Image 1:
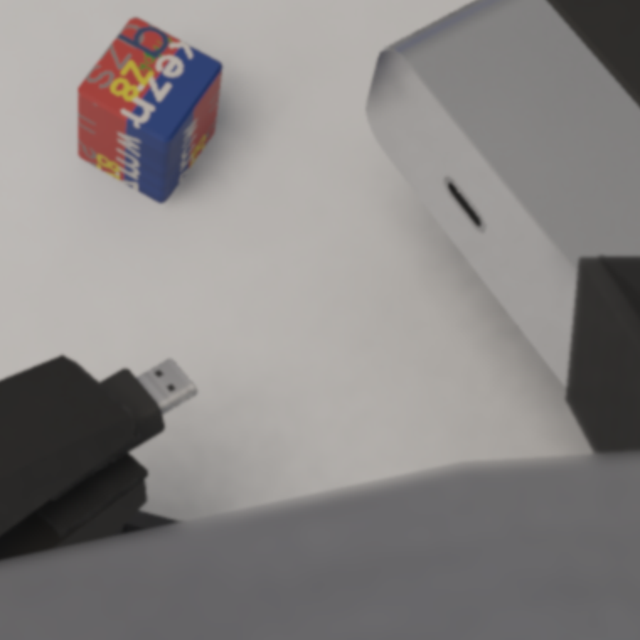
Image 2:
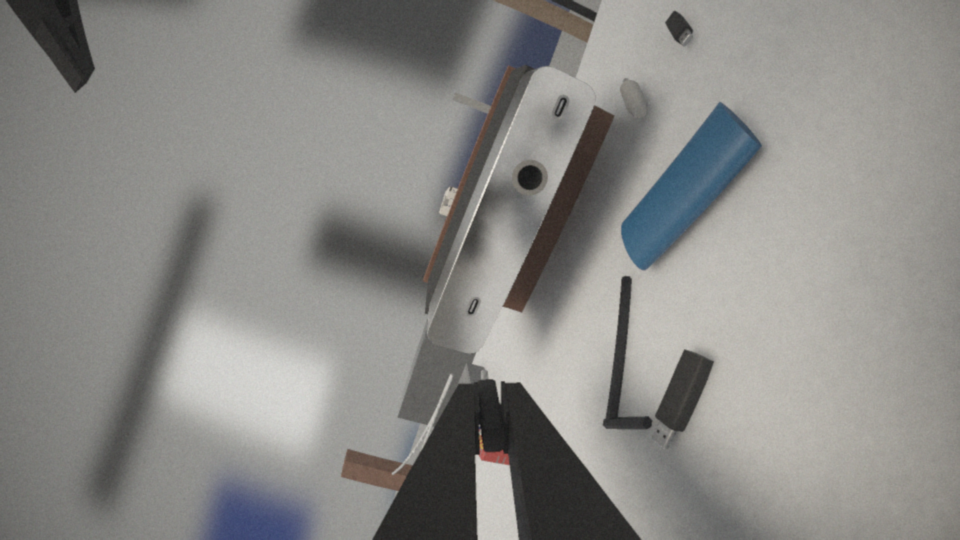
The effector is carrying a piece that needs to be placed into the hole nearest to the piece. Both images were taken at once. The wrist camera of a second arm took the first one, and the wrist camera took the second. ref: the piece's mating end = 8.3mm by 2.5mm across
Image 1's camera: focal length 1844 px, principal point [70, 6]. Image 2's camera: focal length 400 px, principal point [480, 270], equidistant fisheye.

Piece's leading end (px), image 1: [184, 375]
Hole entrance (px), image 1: [464, 204]
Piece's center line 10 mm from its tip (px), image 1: [129, 407]
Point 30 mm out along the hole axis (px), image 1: [312, 289]
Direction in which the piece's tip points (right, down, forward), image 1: [0.85, -0.44, 0.28]
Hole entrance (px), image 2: [473, 306]
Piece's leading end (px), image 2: [484, 378]
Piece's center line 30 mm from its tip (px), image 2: [493, 439]
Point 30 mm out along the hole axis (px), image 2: [477, 342]
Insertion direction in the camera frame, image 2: [-0.07, -0.41, 0.91]
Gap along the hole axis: 55 mm
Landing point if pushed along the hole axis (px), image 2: [474, 303]
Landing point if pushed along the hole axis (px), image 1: [471, 213]

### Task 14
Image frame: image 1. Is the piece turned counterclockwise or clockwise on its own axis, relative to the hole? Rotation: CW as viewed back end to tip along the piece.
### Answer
Counterclockwise

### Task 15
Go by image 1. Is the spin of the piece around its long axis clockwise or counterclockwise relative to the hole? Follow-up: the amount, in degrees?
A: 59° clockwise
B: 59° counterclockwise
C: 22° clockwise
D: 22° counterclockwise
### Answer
D

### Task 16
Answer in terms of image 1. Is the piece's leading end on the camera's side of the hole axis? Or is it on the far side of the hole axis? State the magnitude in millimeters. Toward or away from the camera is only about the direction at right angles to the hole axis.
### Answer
Camera's side, 1 mm

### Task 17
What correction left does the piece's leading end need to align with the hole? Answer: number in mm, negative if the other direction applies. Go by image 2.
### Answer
1

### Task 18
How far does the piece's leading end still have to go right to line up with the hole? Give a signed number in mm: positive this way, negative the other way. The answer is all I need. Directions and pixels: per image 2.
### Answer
-1
